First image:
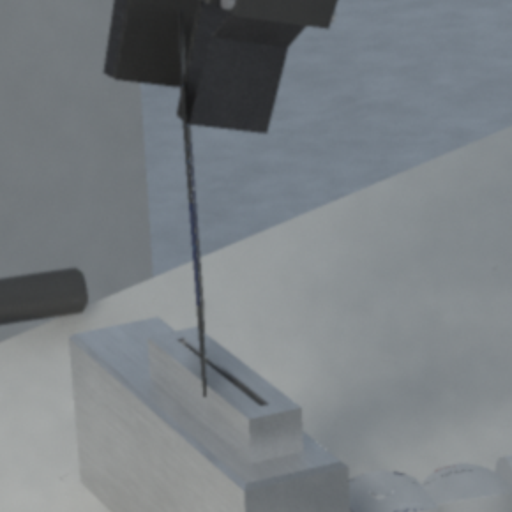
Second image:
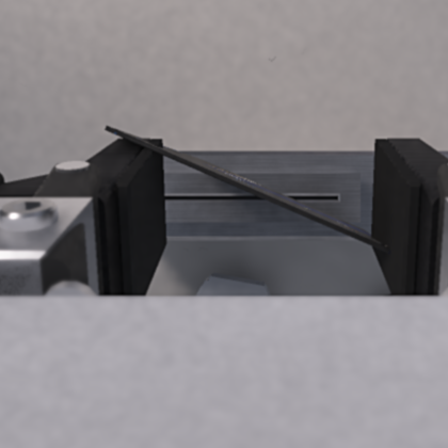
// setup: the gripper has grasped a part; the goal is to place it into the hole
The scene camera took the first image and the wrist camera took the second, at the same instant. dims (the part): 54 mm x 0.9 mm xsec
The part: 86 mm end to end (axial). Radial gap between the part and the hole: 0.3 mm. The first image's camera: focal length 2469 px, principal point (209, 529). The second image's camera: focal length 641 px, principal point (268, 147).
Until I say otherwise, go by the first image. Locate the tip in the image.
(203, 349)
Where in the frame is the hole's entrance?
(221, 370)
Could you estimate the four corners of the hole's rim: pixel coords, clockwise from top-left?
(180, 340), (185, 339), (265, 402), (260, 404)
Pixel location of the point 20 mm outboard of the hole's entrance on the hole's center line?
(217, 300)
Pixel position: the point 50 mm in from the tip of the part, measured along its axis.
(191, 179)
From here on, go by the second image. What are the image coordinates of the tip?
(281, 195)
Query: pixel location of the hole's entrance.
(250, 197)
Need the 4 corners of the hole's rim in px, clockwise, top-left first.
(165, 195), (335, 195), (335, 200), (165, 200)
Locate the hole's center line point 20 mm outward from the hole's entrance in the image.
(248, 201)
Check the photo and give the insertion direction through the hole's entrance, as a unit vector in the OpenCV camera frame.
[0.00, 0.04, 1.00]
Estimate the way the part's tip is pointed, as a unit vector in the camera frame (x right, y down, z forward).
[0.09, 0.09, 0.99]
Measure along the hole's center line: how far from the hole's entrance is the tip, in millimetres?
3.0 mm
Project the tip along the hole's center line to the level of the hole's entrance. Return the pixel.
(280, 194)
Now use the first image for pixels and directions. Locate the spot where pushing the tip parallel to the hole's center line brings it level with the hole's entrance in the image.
(204, 360)
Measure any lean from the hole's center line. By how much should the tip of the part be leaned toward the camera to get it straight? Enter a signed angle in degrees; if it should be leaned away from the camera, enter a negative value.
6.2°
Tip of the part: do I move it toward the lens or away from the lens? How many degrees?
Toward the lens, 6.2°
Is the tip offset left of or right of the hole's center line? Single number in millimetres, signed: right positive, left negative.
-4.5
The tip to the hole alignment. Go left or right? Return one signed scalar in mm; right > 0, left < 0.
4.5
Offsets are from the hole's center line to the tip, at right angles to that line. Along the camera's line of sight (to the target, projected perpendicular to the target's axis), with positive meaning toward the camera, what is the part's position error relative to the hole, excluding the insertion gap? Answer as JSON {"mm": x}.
{"mm": -8.3}
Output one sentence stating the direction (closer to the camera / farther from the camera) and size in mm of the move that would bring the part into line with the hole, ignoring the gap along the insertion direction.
Move it 8.3 mm closer to the camera.
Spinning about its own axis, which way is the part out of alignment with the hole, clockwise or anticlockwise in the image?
It's out clockwise.
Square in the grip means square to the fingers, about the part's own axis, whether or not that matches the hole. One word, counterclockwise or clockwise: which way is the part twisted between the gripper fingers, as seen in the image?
clockwise
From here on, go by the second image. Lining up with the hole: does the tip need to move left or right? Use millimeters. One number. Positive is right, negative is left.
-9.4
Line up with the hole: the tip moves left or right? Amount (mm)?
left, 9.4 mm
